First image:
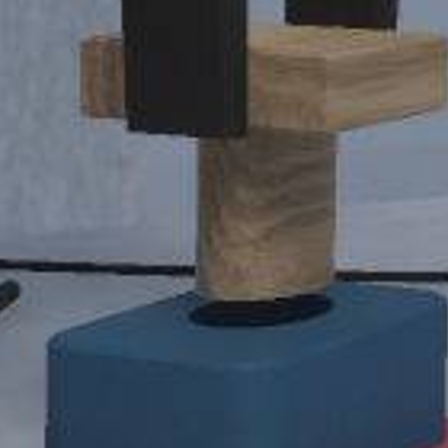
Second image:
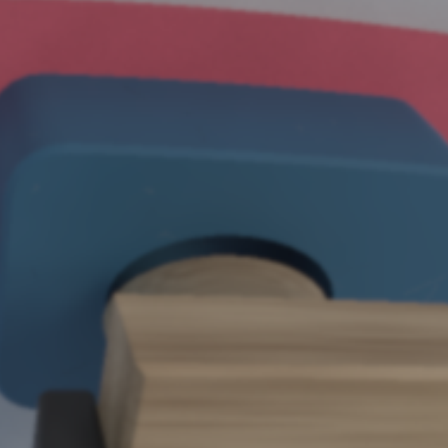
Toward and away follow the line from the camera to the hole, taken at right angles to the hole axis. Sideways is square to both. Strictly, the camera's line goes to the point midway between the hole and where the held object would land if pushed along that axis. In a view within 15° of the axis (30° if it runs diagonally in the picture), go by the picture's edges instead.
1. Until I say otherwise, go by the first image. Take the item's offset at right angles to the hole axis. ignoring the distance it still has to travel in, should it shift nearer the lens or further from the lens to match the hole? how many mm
nearer the lens, 2 mm
